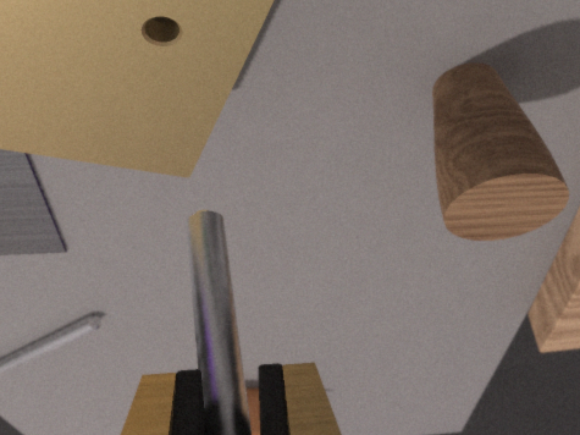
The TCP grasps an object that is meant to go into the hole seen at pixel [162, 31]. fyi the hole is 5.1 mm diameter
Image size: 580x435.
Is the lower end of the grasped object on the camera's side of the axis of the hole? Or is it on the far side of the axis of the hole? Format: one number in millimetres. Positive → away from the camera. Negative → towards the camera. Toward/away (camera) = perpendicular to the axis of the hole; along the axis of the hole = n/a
+4.7
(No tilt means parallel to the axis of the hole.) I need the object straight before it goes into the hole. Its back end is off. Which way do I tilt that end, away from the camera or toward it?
Away from the camera.
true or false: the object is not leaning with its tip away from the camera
false
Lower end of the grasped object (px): (204, 216)
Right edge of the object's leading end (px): (216, 215)
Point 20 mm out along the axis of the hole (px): (155, 137)
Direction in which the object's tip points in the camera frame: [-0.18, -0.74, 0.65]
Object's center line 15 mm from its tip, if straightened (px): (204, 328)
